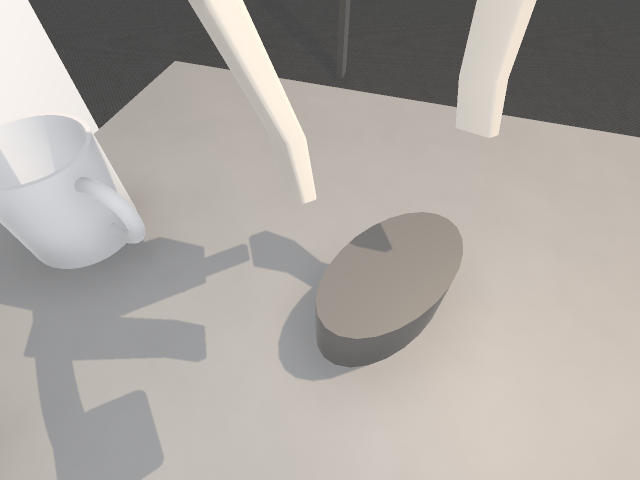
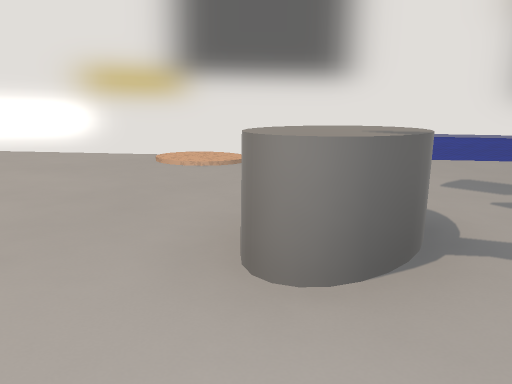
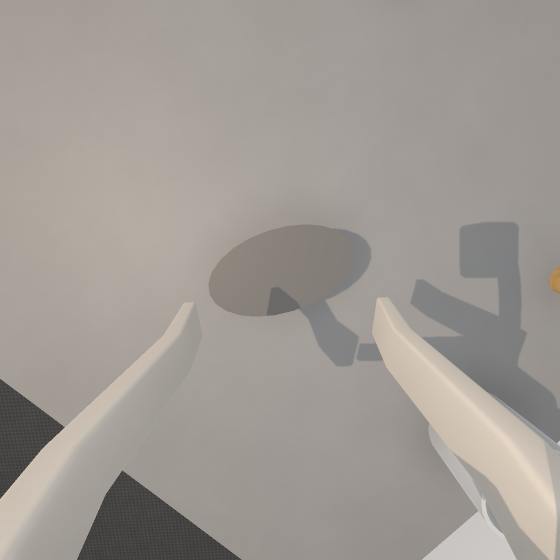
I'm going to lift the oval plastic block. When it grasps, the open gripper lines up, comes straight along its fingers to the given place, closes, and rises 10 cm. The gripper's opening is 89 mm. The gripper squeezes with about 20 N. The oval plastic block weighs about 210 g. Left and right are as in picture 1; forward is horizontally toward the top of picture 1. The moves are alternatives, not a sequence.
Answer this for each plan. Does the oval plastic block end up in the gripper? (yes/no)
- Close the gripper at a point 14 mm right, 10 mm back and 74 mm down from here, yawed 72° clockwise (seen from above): yes
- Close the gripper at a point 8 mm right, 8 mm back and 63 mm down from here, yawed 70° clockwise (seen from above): no
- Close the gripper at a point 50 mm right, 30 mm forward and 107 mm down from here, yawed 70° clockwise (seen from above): no
